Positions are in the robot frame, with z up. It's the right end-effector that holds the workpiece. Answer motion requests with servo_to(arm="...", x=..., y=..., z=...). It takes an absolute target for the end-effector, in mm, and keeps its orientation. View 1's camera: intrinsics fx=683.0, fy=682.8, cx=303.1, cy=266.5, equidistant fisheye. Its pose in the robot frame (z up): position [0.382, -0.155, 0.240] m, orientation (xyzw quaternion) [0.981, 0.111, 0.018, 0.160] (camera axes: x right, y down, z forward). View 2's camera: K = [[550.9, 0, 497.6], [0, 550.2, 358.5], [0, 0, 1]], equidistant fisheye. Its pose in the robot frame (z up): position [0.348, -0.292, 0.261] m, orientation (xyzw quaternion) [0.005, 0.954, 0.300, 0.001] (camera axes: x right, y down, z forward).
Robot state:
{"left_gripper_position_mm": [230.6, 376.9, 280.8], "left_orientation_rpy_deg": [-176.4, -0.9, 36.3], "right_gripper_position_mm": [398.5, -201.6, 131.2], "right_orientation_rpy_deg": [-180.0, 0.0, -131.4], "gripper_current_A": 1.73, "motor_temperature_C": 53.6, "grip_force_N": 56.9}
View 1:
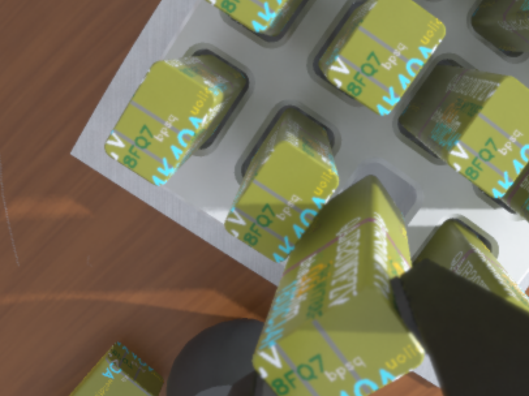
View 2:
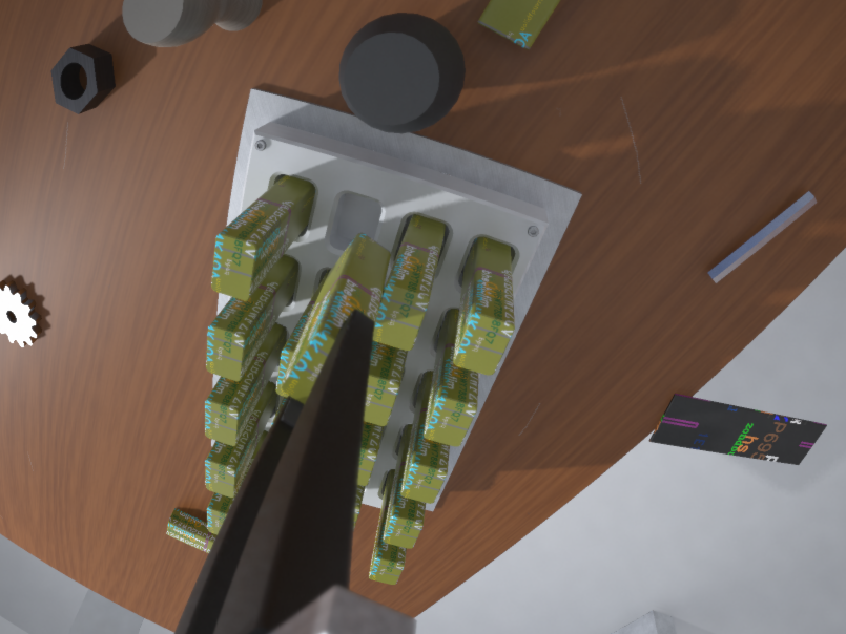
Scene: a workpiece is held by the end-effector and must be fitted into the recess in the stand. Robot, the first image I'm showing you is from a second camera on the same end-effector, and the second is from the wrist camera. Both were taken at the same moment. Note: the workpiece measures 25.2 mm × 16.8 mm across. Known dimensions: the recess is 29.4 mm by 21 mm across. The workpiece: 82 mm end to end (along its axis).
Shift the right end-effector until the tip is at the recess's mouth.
servo_to(arm="right", x=408.2, y=-205.6, z=97.5)
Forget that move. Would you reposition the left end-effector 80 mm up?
servo_to(arm="left", x=230.6, y=376.9, z=360.8)
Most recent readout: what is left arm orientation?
[-176.4, -0.9, 36.3]
